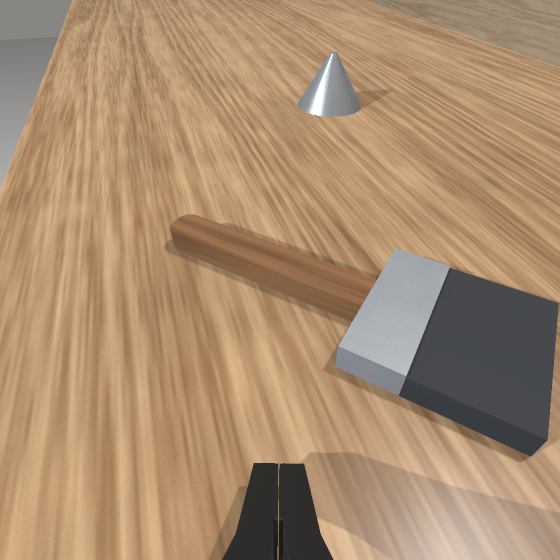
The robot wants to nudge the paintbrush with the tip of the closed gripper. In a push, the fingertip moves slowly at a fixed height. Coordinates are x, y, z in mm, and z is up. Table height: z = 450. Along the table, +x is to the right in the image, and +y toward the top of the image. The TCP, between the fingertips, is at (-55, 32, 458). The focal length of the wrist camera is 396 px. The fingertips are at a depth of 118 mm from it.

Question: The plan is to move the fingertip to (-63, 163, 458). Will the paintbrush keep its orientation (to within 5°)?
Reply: No.

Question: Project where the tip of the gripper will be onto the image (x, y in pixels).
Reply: (264, 225)

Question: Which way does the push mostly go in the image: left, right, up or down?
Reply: up

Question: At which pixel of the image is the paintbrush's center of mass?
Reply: (380, 306)
